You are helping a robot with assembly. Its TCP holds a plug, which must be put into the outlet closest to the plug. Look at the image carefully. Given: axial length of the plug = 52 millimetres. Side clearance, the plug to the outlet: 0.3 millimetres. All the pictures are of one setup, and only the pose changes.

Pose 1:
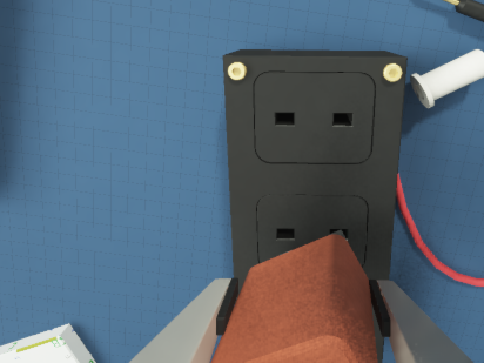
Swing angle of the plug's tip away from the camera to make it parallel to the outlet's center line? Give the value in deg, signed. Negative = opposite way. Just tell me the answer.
-3
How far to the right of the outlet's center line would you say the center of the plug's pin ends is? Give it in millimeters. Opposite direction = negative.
-0.1
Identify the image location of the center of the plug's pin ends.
(312, 245)
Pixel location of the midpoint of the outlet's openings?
(312, 234)

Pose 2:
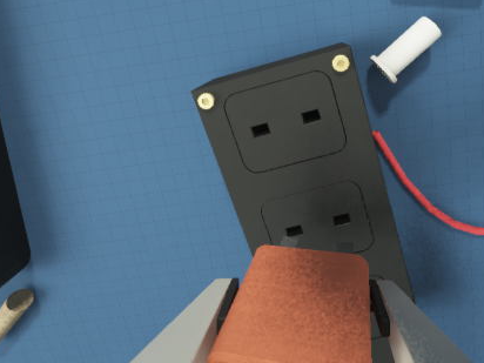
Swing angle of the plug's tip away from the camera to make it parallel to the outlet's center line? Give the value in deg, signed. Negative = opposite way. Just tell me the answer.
1
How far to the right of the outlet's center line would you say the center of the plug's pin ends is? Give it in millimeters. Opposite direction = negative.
-0.3
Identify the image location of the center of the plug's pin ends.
(318, 242)
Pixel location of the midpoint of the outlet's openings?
(317, 226)

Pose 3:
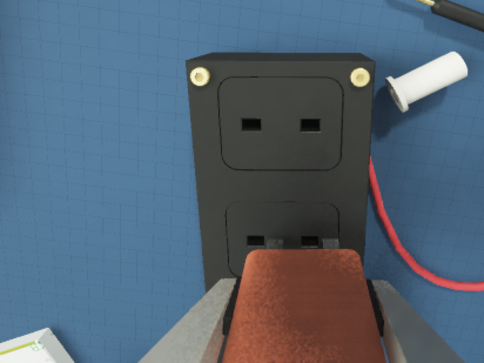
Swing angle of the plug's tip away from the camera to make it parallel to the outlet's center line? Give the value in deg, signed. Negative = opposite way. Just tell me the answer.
0
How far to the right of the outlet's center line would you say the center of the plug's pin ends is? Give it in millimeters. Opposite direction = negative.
8.1
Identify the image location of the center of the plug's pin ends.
(302, 242)
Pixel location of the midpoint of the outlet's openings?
(282, 241)

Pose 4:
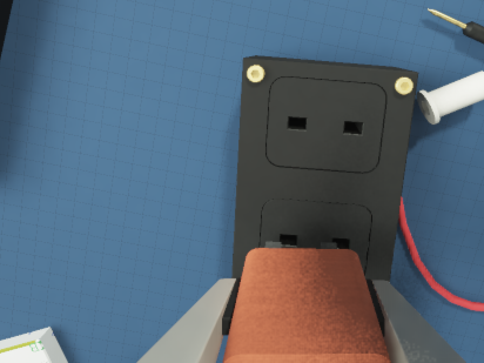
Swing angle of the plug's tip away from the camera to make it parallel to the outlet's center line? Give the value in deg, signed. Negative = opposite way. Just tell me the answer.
0
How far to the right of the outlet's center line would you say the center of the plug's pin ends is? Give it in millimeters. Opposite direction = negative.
-5.6
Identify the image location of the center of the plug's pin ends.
(300, 245)
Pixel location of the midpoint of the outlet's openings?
(314, 242)

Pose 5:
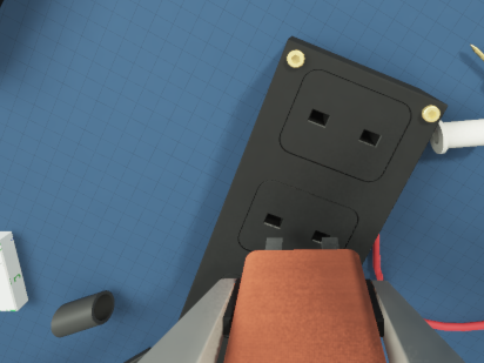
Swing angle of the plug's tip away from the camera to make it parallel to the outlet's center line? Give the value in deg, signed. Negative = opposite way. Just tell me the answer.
1
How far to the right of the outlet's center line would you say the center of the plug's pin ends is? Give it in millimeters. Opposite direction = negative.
2.0
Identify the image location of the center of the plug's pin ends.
(302, 240)
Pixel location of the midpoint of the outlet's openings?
(297, 229)

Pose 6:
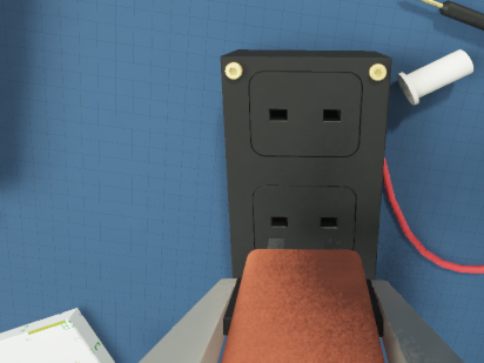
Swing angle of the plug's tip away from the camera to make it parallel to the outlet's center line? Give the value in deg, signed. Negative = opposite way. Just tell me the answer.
0
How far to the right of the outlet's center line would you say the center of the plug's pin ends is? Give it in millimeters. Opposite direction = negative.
0.0
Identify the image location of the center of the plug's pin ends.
(304, 242)
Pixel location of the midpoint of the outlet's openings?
(304, 222)

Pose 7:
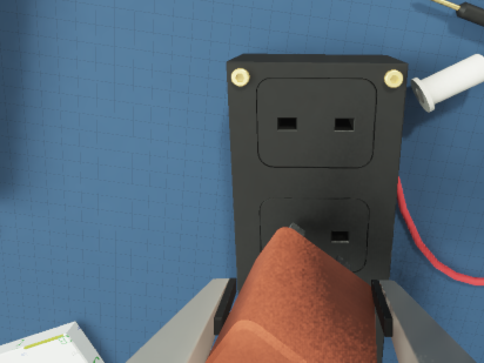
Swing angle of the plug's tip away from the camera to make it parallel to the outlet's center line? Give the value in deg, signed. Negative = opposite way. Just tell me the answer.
-4
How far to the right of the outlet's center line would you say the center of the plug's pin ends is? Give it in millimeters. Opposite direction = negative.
2.0
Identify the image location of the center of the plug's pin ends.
(319, 245)
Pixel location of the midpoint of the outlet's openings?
(313, 236)

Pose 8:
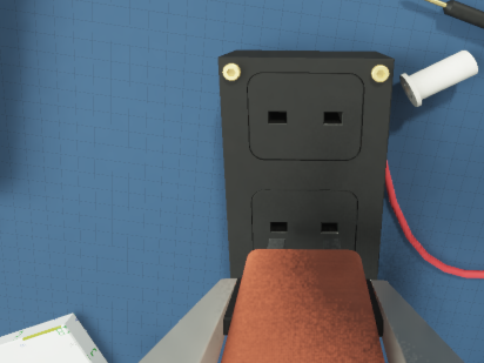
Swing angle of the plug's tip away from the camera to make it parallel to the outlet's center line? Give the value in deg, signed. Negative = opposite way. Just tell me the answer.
0
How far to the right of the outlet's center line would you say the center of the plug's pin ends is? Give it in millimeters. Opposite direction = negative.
0.0
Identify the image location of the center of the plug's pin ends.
(304, 242)
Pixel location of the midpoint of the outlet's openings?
(304, 227)
